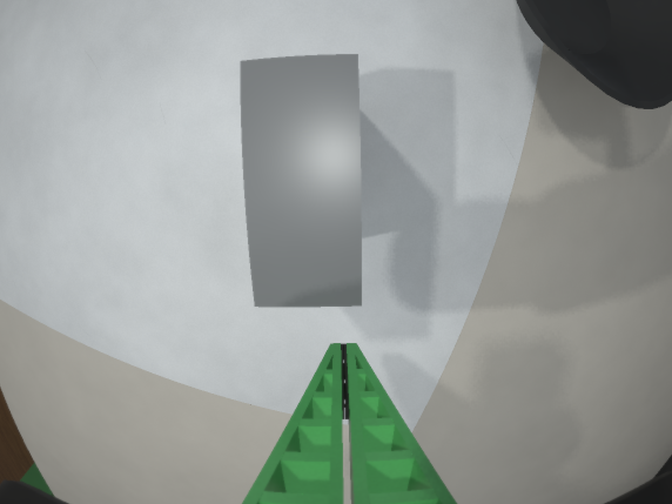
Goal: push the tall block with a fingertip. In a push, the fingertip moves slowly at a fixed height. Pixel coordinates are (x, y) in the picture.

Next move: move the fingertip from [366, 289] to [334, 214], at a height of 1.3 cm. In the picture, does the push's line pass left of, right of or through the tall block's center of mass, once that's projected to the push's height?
Through it

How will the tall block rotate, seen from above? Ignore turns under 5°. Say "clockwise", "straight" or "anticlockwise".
straight
